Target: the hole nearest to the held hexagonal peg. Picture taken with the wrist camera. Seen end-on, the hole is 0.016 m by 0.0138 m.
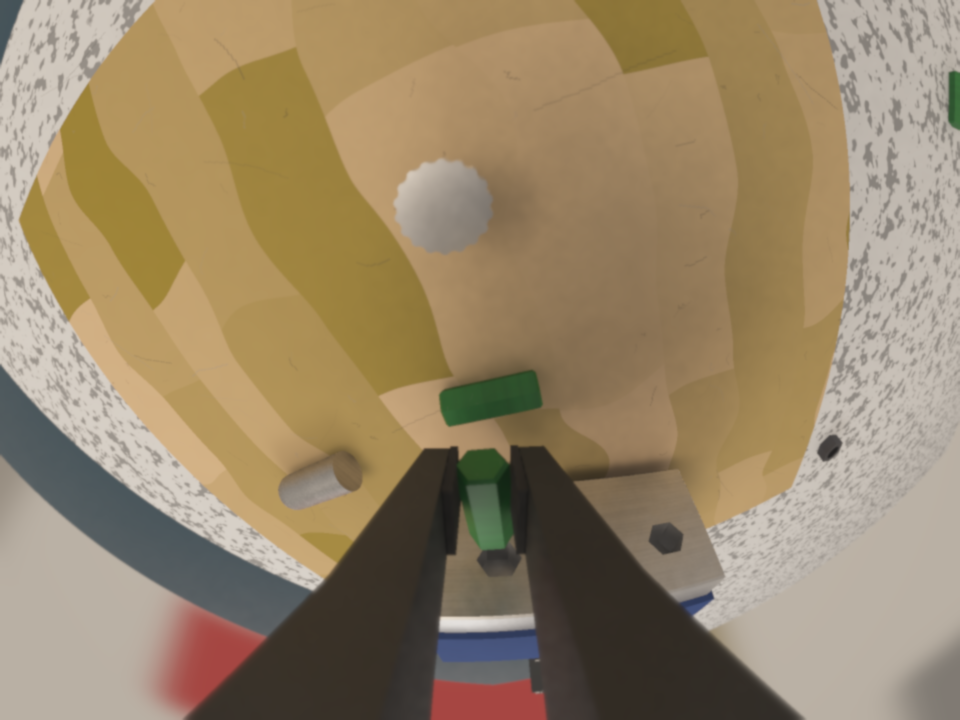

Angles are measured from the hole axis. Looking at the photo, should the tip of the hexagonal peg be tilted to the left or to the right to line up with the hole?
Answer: To the left.
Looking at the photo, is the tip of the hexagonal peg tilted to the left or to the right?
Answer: To the right.
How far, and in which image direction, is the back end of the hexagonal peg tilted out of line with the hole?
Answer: 5° to the left
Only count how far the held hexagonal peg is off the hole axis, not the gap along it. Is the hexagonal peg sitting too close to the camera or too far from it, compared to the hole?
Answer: Too close
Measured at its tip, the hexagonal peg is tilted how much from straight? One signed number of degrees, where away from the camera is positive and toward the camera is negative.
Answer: -2°
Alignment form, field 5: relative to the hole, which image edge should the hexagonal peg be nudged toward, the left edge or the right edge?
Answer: Right edge
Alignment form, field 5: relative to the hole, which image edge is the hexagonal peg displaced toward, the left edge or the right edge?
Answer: Left edge
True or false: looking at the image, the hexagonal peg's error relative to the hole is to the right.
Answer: False
